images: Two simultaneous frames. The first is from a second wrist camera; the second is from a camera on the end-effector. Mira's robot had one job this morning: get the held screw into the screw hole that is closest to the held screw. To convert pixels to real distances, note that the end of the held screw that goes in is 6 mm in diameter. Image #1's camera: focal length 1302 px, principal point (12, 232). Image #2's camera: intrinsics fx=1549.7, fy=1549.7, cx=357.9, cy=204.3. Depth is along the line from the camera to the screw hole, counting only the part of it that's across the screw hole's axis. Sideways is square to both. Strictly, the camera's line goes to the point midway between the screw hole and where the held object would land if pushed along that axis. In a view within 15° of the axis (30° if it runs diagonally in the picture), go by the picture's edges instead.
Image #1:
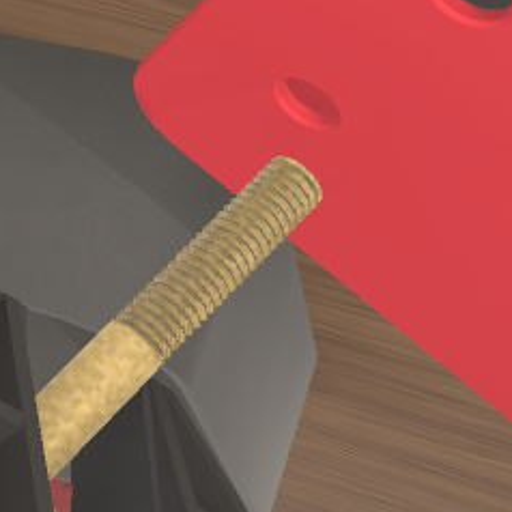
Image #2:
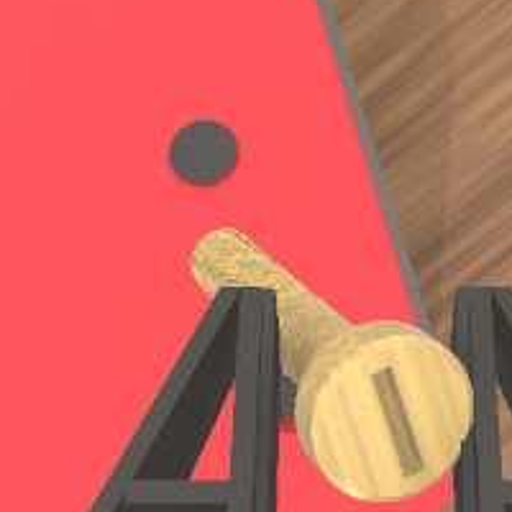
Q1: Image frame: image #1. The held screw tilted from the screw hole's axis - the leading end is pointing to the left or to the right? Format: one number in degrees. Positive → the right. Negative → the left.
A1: 9

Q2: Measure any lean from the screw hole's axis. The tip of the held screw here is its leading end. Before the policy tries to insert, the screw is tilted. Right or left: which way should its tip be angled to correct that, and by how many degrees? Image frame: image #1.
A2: Left, 9 degrees

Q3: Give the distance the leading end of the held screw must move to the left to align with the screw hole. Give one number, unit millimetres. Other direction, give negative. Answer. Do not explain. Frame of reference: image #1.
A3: 3.3

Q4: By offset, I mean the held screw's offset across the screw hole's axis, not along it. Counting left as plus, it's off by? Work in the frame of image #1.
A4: -3.3 mm

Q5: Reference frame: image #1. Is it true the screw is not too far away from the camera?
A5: Yes
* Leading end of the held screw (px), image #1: (297, 179)
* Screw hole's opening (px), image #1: (306, 104)
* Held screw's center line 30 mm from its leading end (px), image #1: (74, 405)
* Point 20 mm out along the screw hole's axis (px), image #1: (199, 256)
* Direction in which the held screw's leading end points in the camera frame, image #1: [0.70, -0.65, 0.30]
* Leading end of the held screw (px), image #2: (222, 260)
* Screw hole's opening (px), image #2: (205, 155)
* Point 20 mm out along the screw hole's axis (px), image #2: (237, 221)
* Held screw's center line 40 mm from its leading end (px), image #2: (386, 412)
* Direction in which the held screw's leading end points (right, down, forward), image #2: [-0.35, -0.22, 0.91]
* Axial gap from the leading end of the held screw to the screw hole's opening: 10.6 mm
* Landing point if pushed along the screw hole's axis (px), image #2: (206, 223)
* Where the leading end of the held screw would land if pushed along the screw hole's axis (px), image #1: (354, 97)

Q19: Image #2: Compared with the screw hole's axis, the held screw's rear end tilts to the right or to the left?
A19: Right

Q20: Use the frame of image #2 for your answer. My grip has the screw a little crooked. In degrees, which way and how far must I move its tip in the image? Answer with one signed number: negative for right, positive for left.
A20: -9°
